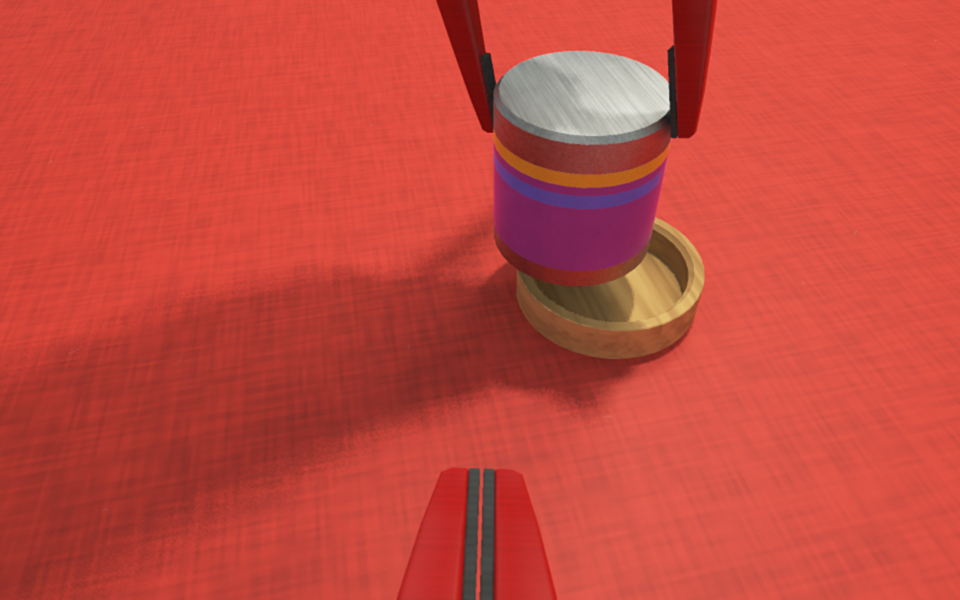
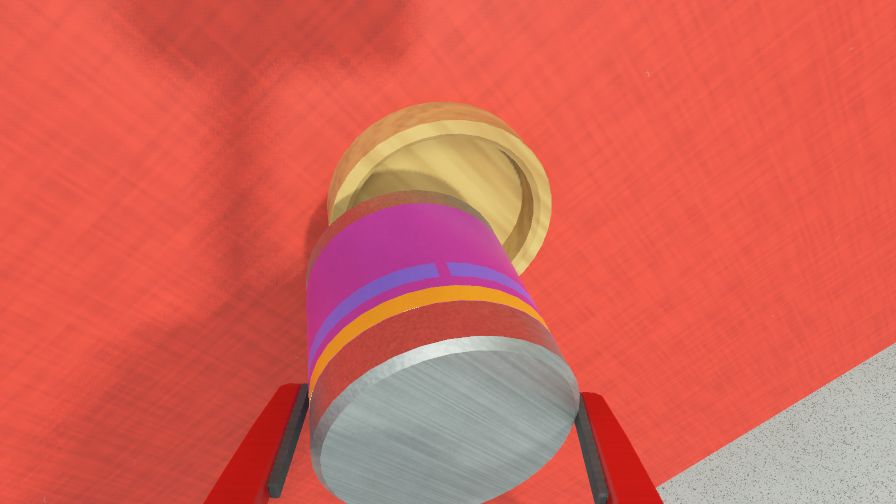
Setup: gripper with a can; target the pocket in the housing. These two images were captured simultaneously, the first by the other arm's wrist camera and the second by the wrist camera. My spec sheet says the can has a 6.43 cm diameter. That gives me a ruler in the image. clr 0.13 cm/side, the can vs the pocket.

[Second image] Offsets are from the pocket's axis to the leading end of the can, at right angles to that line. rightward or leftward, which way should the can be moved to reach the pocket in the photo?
rightward
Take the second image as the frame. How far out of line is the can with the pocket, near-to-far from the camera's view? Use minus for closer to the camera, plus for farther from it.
+2.2 mm
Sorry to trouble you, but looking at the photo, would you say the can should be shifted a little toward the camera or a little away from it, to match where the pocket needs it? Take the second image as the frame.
toward
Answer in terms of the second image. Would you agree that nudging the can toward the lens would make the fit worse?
No
